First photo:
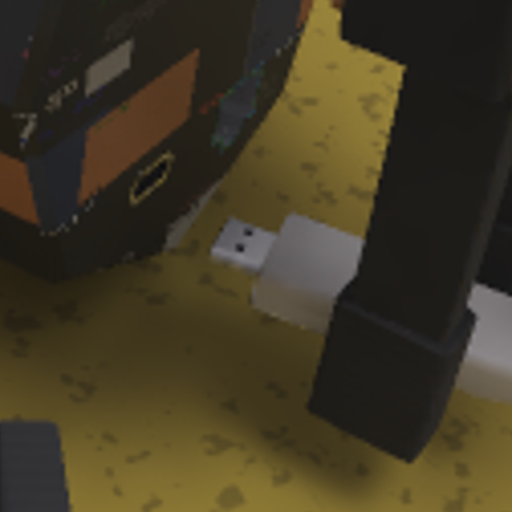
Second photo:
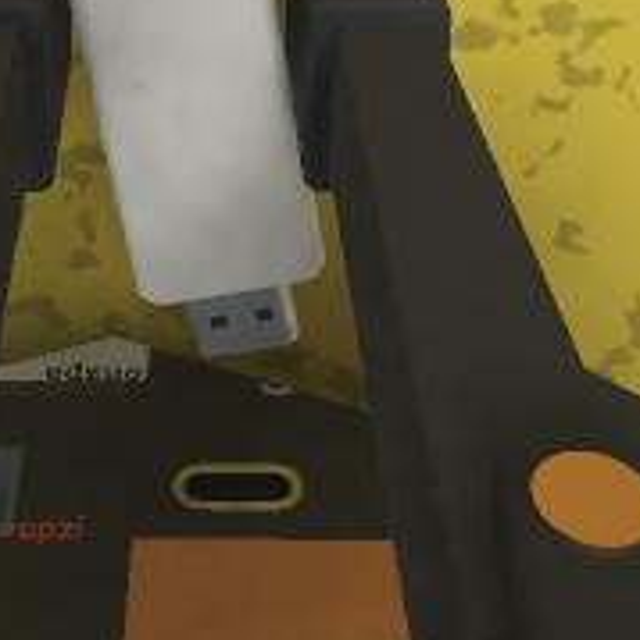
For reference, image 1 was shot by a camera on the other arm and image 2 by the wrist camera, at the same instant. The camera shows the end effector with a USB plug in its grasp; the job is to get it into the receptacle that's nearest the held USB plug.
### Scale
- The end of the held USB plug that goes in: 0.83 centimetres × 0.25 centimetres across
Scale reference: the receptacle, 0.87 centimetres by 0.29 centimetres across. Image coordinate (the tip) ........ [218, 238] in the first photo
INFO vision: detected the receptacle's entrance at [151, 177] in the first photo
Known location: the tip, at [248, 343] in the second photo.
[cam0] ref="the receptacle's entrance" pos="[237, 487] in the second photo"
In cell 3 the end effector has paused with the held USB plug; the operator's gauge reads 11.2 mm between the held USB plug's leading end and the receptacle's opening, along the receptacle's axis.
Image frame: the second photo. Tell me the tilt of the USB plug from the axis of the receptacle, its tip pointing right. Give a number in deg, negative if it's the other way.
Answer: 10

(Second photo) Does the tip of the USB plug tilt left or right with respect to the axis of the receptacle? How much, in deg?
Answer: Right, 10°

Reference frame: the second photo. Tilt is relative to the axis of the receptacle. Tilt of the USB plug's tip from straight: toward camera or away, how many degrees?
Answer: Toward, 3°

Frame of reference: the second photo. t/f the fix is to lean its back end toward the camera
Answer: true

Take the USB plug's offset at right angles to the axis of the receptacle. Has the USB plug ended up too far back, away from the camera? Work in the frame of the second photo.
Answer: Yes

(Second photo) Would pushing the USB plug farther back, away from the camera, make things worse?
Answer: Yes
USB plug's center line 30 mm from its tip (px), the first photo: [439, 324]
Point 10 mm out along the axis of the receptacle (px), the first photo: [218, 208]
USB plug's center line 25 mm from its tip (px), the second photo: [188, 66]
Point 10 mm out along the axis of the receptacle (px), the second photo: [235, 387]
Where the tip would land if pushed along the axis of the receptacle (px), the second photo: [250, 453]
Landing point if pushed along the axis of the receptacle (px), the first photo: [143, 204]
